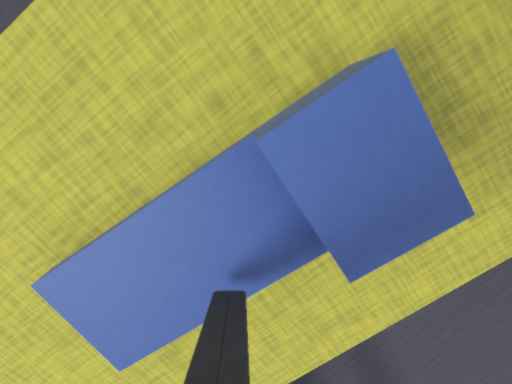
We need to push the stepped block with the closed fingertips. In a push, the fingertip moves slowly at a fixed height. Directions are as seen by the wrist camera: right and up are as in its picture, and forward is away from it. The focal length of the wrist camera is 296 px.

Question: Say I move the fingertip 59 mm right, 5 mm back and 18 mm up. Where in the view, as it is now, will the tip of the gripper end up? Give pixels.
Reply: (376, 253)

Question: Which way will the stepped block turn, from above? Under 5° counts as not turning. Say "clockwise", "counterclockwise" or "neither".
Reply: neither
